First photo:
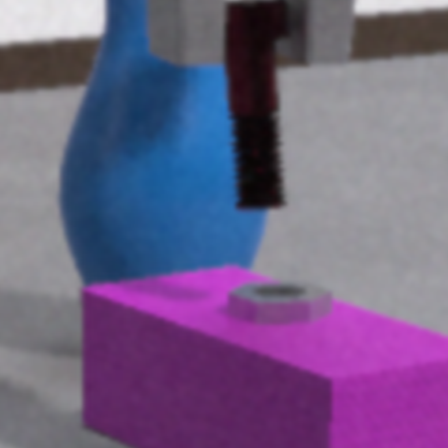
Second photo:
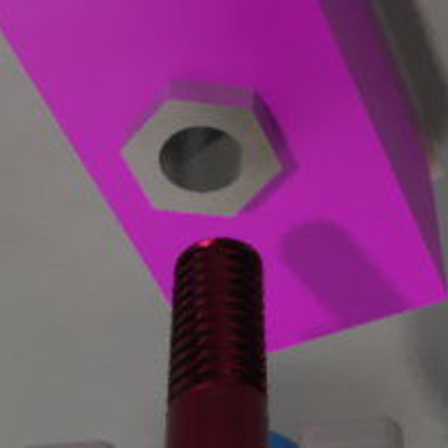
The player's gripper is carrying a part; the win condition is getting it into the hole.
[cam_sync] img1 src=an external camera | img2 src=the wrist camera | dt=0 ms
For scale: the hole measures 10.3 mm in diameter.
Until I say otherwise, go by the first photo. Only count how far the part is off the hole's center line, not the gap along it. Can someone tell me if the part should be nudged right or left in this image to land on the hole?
It should be nudged right.
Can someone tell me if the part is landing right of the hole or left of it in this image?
It's landing left of it.
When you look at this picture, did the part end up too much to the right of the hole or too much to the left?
left
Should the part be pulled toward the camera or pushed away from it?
pulled
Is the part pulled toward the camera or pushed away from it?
pushed
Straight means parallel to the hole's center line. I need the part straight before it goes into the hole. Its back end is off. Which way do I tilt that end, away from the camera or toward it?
Toward the camera.
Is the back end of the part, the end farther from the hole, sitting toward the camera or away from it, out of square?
Away from it
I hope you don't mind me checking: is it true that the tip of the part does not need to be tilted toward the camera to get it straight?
Yes
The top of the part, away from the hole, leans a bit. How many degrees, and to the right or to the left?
5° to the left
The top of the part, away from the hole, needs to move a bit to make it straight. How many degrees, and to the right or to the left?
5° to the right
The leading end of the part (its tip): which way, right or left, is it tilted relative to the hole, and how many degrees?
Right, 5°
